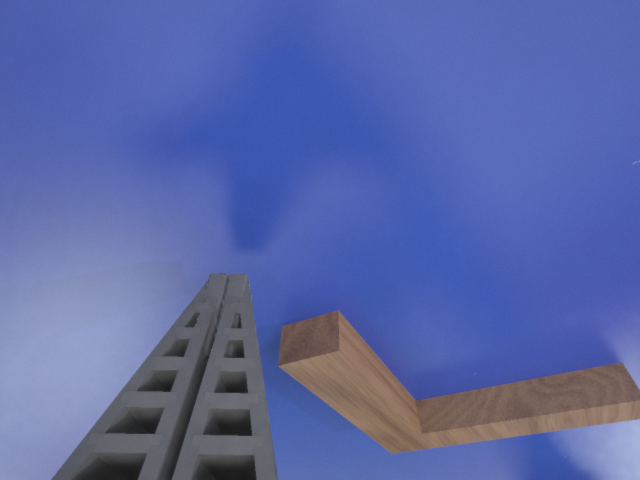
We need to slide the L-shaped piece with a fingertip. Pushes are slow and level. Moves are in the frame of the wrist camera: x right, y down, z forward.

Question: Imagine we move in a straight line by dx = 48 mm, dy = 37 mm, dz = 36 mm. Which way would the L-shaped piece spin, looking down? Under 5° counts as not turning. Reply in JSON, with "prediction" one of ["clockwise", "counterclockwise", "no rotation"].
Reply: {"prediction": "no rotation"}
